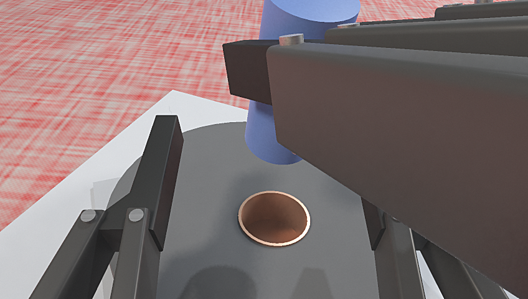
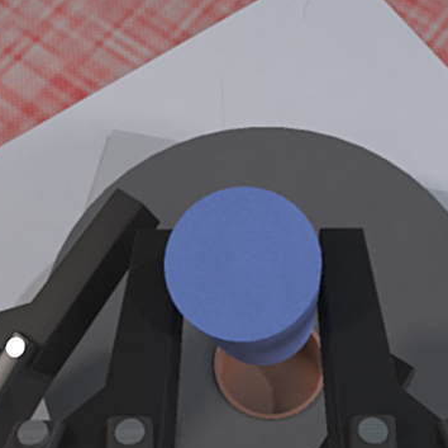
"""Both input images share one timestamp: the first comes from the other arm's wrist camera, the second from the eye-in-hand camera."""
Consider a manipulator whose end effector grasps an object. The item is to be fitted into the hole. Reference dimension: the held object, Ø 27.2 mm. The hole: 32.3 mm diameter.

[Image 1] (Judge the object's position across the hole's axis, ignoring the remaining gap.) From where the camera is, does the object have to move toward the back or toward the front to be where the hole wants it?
back

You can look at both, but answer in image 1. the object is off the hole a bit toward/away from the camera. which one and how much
toward, 2 mm

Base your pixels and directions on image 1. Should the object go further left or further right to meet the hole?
right

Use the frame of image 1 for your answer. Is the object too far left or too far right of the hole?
left

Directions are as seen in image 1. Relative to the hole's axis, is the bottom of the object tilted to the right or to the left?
left

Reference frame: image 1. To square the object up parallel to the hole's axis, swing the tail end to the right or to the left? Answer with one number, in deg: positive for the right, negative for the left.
-4

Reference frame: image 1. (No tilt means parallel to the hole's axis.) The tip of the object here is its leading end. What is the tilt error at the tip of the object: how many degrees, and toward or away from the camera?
11° away from the camera
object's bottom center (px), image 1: (278, 138)
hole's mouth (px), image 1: (274, 216)
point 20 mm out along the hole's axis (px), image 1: (278, 186)
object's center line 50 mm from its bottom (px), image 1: (305, 27)
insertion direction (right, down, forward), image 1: [-0.08, 0.78, 0.61]
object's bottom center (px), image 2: (260, 311)
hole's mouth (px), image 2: (270, 362)
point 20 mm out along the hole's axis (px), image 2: (272, 344)
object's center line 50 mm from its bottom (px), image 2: (246, 273)
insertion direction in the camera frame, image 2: [0.01, 0.34, 0.94]
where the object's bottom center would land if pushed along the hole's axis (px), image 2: (259, 361)
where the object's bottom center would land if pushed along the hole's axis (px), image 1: (267, 218)

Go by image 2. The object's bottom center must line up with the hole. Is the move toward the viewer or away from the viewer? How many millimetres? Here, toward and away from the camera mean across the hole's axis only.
0 mm
